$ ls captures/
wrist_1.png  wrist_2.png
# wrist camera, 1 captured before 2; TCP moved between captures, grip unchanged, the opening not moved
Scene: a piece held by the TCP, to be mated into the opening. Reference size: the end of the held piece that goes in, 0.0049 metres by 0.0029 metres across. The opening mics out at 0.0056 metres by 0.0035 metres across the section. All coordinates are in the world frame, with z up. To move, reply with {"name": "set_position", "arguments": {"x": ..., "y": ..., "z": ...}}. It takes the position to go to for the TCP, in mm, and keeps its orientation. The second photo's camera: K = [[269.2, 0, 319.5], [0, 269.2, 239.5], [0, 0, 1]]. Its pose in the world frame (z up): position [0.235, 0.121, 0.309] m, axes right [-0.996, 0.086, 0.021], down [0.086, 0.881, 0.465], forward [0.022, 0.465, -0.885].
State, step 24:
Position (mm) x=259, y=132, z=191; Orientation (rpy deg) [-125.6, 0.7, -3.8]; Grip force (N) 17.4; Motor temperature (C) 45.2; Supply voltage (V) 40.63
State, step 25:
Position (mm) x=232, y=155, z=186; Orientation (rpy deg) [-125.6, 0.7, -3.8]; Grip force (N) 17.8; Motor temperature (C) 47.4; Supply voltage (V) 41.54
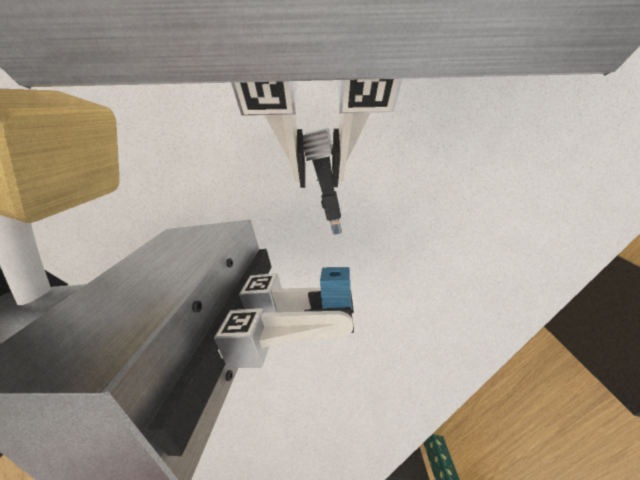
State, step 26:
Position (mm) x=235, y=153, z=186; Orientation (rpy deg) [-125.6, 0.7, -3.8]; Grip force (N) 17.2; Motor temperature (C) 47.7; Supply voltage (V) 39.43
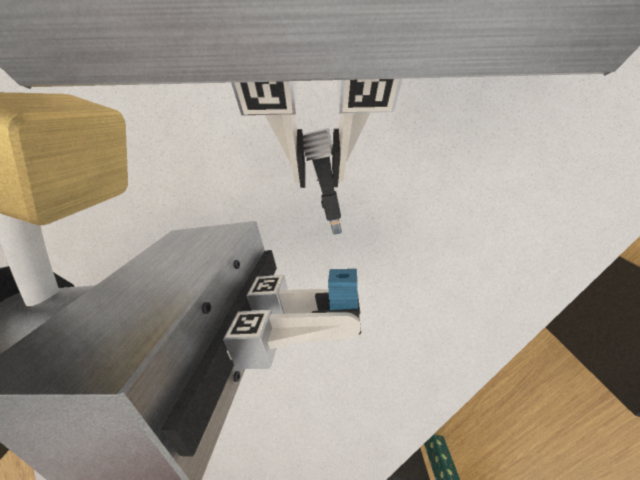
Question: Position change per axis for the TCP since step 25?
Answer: x=3, y=-2, z=0
